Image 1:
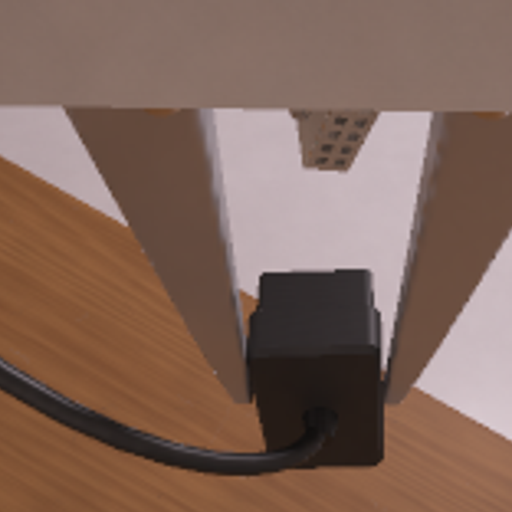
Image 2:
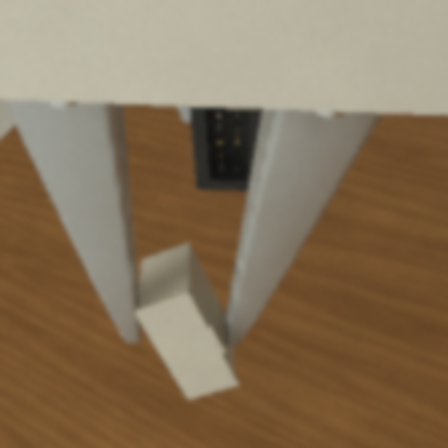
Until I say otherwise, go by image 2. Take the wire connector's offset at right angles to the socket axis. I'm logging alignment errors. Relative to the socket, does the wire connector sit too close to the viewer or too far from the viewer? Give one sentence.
It sits too close to the viewer.
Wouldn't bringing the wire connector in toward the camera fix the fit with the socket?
No
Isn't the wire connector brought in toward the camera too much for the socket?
Yes
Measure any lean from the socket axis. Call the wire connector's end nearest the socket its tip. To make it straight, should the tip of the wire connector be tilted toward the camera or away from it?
The tip should be tilted 17° toward the camera.
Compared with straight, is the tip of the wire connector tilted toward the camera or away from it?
The tip is tilted 17° away from the camera.
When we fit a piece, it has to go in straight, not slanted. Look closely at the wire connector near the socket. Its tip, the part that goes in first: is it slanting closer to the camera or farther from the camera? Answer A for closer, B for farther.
B
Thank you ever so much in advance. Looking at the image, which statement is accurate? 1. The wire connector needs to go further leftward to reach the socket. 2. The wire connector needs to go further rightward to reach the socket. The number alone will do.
2
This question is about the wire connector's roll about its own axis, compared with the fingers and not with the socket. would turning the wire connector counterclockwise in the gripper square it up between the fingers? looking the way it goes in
no
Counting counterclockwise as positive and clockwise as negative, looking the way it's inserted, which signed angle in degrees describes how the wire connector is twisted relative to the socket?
20°
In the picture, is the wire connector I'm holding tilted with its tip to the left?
Yes
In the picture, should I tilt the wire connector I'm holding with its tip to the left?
No
